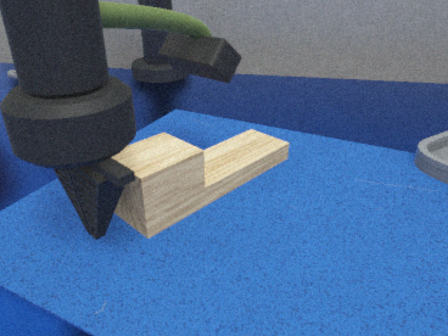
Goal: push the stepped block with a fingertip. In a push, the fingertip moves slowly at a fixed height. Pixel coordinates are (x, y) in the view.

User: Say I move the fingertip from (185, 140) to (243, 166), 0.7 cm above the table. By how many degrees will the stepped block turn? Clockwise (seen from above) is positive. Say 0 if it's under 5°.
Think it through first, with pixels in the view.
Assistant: In the view, it goes mostly right.
The center of mass is at (190, 172). Projected to the push's height, it's at (191, 183).
The push's line passes above the center of mass.
Pushing right, above the center of mass, turns it clockwise.
Answer: 30
